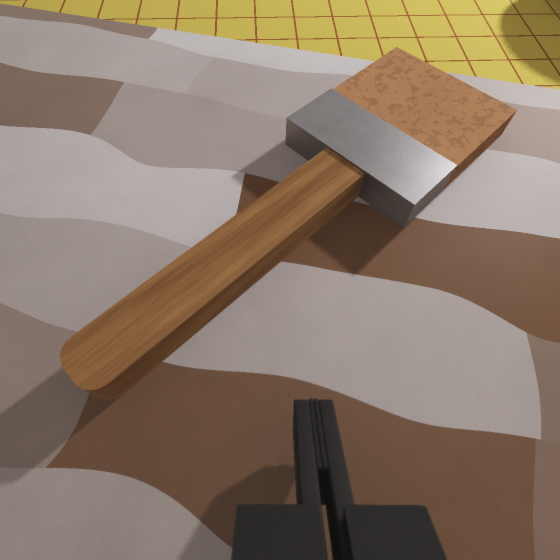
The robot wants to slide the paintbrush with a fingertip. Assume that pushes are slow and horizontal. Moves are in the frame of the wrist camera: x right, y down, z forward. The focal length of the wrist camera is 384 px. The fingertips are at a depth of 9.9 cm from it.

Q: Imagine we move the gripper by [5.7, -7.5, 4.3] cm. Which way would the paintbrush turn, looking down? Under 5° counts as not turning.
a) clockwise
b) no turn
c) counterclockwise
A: b
